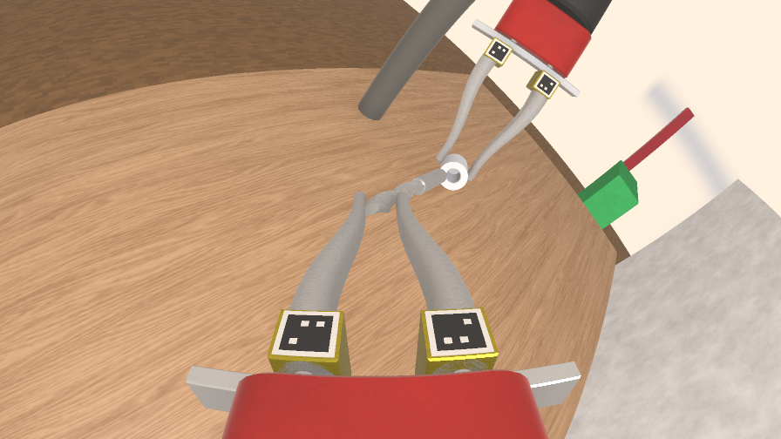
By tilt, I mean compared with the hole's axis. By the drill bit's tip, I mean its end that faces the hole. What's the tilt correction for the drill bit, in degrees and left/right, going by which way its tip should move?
14.8° left

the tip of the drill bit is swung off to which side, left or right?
right

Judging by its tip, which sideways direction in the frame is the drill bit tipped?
Right

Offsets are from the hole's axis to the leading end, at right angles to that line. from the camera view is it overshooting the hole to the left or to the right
to the left

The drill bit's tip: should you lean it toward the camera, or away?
toward

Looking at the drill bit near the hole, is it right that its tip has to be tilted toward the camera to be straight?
Yes

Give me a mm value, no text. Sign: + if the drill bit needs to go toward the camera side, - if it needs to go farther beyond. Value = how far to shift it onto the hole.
-3

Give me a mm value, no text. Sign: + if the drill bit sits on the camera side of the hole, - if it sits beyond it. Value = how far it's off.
3

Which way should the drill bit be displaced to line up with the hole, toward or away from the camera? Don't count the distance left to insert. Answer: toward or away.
away
